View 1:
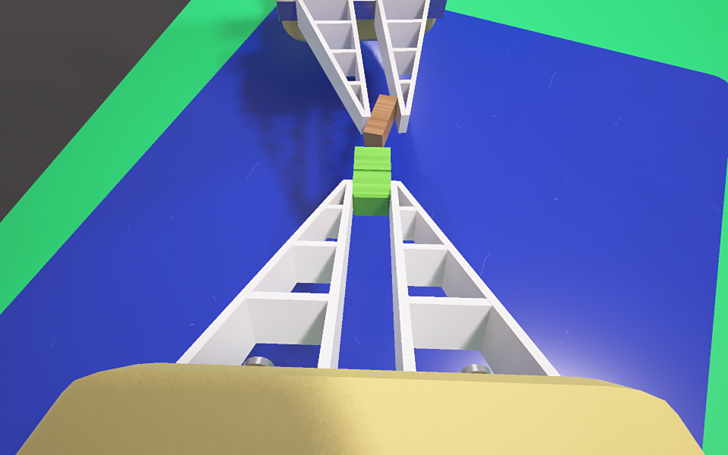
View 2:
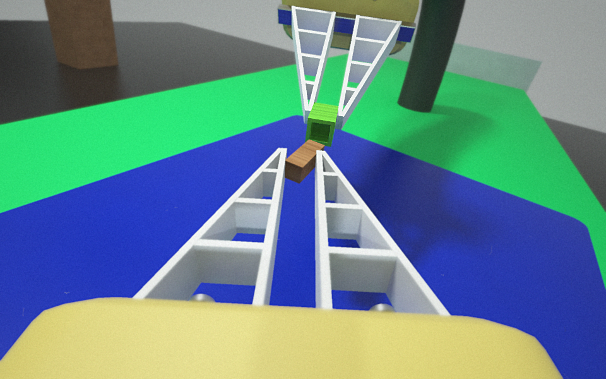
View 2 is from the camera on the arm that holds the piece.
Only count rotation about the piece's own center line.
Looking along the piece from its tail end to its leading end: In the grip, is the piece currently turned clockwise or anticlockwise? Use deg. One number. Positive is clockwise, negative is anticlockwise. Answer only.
7
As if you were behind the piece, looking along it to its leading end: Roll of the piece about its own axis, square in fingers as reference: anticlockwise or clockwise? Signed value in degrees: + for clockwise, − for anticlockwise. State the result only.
7
